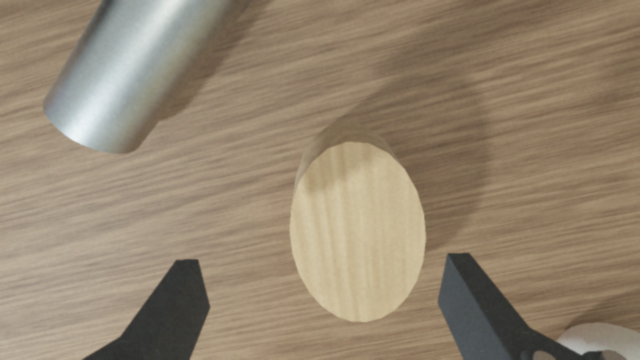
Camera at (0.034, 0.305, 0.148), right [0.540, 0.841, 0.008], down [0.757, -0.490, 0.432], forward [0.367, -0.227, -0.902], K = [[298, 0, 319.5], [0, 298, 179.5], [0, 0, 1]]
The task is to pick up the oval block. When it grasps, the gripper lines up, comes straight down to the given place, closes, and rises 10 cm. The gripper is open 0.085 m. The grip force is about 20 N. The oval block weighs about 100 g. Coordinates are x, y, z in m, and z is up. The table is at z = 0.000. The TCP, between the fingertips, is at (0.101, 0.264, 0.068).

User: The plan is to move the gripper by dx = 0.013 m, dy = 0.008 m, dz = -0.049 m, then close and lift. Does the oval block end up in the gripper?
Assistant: Yes

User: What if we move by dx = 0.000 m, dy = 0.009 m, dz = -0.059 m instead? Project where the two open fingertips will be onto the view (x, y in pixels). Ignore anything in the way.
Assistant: (255, 194) and (415, 190)

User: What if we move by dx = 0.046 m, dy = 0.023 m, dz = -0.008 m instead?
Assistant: (327, 316) and (528, 311)

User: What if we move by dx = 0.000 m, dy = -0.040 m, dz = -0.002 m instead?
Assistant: (130, 322) and (346, 318)

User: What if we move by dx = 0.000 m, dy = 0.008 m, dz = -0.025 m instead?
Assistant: (239, 232) and (437, 228)

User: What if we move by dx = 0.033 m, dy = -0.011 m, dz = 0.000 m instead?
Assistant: (239, 347) and (447, 342)

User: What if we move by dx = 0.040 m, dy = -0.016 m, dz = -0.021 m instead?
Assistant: (251, 318) and (427, 314)

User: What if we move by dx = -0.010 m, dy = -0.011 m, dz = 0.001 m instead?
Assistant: (161, 282) and (403, 277)
